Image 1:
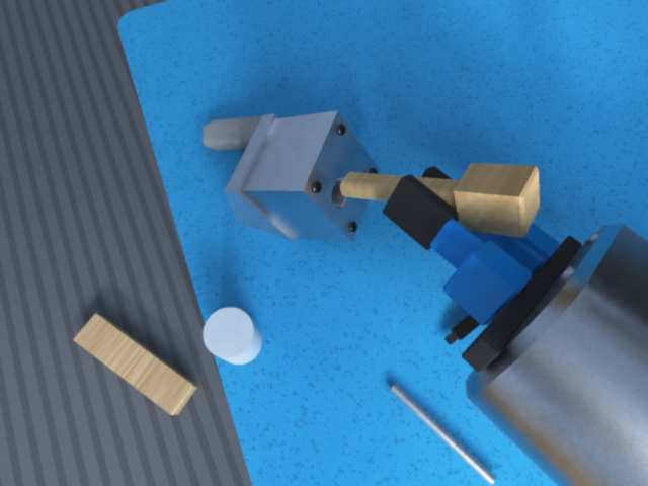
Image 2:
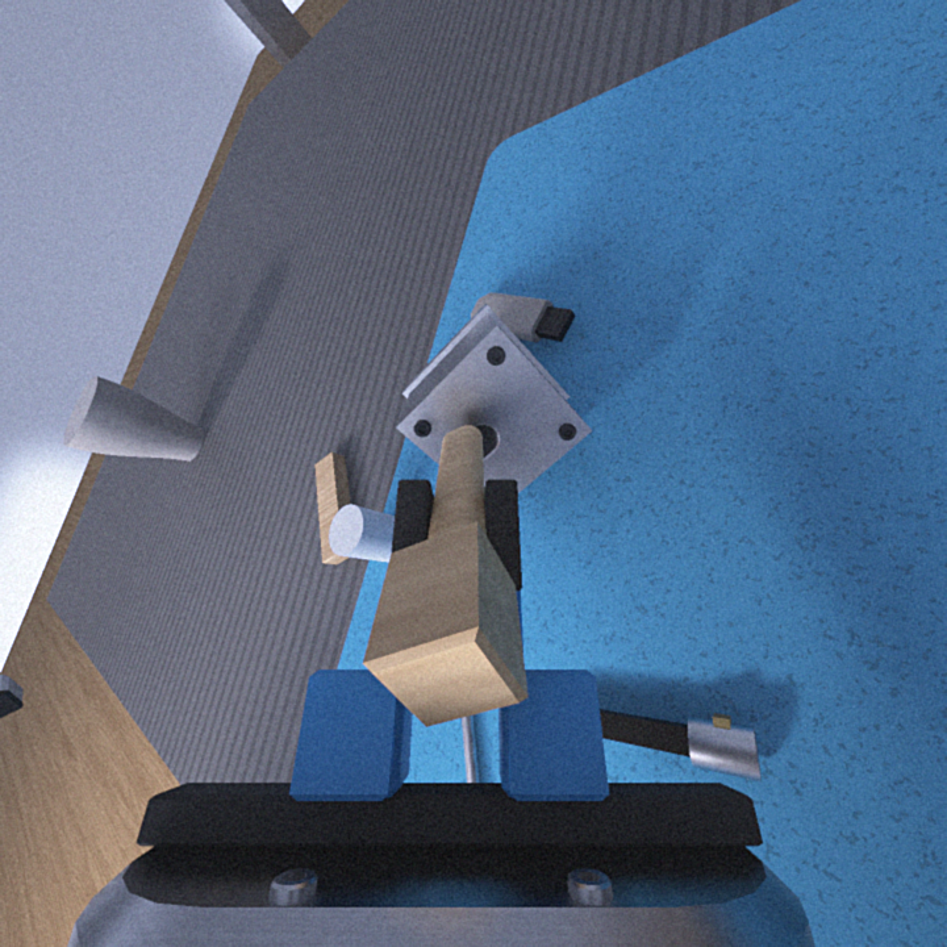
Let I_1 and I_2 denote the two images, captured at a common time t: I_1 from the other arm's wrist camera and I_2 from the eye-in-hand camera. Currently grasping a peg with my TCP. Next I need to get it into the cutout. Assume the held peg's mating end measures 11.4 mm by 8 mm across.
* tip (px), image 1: [348, 184]
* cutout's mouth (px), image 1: [340, 192]
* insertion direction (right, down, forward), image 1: [-0.78, -0.07, 0.62]
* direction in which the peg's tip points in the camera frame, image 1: [-0.76, -0.16, 0.63]
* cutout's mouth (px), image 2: [478, 444]
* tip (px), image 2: [462, 440]
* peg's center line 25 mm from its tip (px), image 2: [459, 490]
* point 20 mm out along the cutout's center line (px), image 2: [482, 474]
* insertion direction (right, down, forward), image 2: [-0.05, -0.44, 0.89]
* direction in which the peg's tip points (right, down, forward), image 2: [-0.01, -0.51, 0.86]
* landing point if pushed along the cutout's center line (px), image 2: [462, 430]
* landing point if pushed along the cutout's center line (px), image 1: [332, 184]
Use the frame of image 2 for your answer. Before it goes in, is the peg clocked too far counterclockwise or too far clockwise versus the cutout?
clockwise
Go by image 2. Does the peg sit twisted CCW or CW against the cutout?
It sits twisted 19° CW.
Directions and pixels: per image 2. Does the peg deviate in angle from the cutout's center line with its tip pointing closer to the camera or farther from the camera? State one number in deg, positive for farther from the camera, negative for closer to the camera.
-4
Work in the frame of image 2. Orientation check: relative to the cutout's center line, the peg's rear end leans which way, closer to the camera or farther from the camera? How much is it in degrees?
4° farther
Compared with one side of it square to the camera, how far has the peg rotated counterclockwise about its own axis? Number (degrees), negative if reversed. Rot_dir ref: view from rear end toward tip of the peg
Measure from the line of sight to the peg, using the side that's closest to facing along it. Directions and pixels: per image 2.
29
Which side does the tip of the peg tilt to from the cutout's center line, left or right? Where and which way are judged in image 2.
right
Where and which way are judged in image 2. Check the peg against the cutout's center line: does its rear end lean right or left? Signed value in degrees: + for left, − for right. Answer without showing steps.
3
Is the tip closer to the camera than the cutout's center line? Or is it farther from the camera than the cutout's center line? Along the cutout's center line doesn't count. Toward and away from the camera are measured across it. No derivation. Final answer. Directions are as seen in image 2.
closer
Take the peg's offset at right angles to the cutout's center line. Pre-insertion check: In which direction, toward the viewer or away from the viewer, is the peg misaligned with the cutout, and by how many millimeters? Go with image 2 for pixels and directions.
Toward the viewer, 4.9 mm
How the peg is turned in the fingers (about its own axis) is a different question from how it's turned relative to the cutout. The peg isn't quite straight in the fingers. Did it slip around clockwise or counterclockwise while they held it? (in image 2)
It slipped around counterclockwise, 25 degrees.
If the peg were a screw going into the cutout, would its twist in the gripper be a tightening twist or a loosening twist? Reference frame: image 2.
It would be a loosening twist of 25 degrees.
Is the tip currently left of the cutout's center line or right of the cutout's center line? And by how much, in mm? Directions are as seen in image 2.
4.5 mm left
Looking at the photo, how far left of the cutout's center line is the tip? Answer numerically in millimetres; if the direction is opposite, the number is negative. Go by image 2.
4.5
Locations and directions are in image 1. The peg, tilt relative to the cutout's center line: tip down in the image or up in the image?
up
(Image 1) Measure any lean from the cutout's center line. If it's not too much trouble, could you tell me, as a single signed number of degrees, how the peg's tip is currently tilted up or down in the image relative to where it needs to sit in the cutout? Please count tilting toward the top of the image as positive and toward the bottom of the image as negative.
+5°
